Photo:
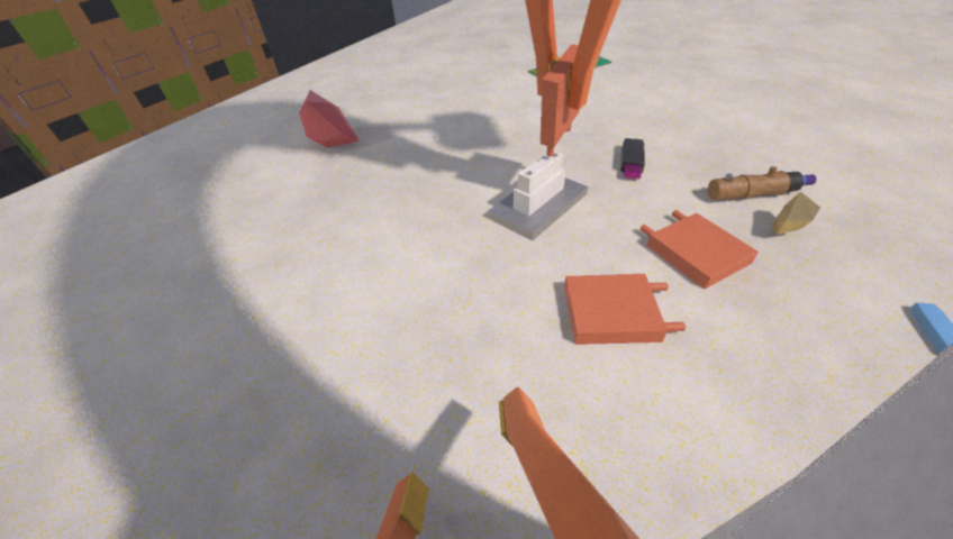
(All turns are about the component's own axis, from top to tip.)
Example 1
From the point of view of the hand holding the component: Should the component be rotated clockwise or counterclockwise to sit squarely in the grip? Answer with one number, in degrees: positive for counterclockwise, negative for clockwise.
-11
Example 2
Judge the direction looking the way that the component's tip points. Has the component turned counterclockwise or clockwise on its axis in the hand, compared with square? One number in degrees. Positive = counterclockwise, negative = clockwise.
11
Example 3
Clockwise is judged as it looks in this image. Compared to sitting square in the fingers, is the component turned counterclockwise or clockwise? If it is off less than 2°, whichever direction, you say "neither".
counterclockwise
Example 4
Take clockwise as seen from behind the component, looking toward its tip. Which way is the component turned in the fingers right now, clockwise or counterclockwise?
counterclockwise
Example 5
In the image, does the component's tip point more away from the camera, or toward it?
away
